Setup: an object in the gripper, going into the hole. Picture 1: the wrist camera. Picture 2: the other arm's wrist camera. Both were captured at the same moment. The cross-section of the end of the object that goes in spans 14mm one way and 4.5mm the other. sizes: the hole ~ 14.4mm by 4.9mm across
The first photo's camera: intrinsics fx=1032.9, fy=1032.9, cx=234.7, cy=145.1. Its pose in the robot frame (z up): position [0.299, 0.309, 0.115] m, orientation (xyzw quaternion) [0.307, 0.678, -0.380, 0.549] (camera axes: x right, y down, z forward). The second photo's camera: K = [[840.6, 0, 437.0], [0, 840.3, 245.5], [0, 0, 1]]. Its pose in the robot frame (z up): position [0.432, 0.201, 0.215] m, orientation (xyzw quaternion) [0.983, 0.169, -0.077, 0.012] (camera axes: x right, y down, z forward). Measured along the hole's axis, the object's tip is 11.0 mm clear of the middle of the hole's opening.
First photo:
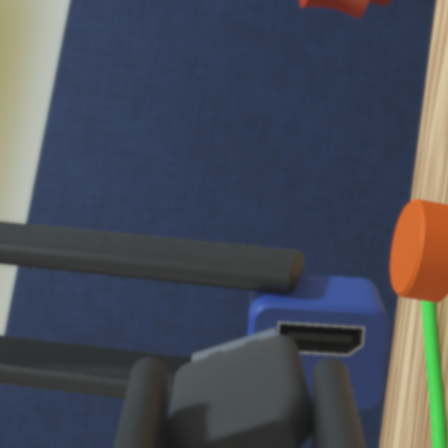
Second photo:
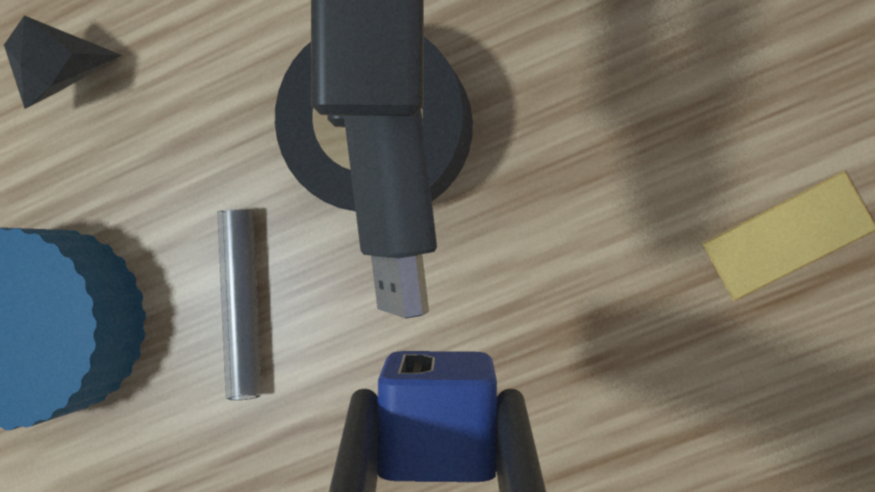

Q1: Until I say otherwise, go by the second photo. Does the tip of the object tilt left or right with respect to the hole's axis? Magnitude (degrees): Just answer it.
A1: Right, 7 degrees

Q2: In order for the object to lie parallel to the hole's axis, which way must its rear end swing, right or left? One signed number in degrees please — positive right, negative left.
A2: 7

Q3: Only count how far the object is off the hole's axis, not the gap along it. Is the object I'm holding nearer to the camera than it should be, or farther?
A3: It's nearer than it should be.

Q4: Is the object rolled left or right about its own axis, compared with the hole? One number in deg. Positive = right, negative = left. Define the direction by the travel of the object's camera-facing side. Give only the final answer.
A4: 22
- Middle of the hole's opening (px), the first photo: (320, 339)
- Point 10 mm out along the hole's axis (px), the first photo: (324, 363)
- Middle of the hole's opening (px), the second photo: (417, 363)
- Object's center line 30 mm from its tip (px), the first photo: (239, 420)
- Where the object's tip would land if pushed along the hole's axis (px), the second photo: (404, 383)

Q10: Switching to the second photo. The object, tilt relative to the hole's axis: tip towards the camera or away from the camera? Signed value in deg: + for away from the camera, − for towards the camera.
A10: -1
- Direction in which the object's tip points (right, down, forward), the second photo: [0.12, 0.99, 0.07]
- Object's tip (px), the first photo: (237, 353)
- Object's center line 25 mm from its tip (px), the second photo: (384, 147)
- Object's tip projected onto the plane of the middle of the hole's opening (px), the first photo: (237, 326)

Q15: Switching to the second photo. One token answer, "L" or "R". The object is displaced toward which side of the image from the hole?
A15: L
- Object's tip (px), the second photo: (404, 312)
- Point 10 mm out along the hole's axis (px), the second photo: (417, 305)
